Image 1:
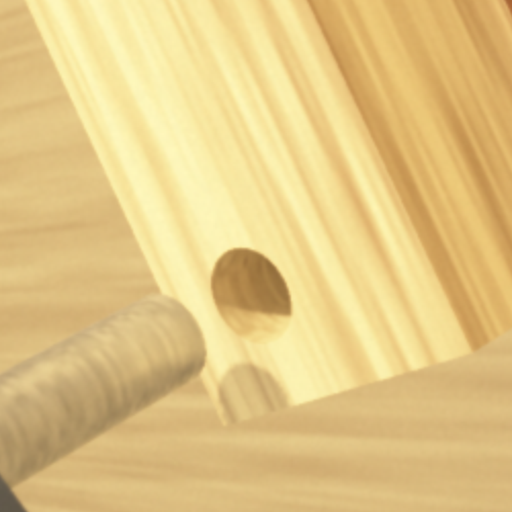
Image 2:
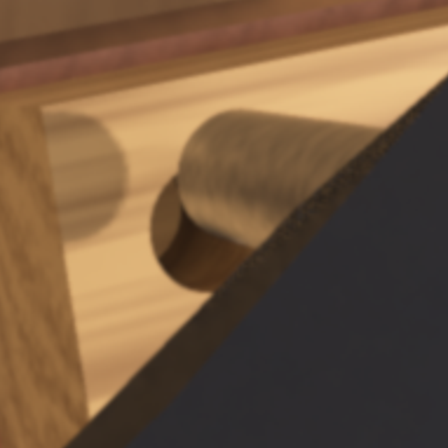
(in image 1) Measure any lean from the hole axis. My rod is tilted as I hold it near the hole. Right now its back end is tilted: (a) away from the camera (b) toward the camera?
b
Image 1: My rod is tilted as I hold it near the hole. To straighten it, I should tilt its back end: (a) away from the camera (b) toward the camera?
a
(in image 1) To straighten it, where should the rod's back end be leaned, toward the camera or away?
It should be leaned away from the camera.
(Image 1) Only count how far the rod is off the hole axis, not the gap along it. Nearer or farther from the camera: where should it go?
nearer
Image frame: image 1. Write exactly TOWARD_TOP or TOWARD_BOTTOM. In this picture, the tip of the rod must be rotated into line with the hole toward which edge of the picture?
TOWARD_BOTTOM
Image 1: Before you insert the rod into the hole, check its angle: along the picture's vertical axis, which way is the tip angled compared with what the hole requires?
Up
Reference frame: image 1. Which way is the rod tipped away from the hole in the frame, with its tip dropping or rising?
rising
